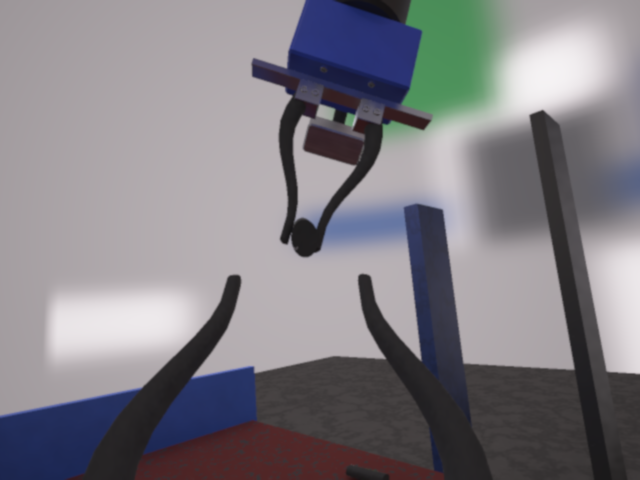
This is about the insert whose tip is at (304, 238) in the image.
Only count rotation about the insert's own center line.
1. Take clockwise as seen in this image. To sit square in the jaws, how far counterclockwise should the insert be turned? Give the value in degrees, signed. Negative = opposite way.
-20
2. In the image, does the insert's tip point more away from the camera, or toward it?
toward
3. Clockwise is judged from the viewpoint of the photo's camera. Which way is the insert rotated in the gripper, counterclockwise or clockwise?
counterclockwise
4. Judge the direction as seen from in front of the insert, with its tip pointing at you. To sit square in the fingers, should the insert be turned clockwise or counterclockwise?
clockwise
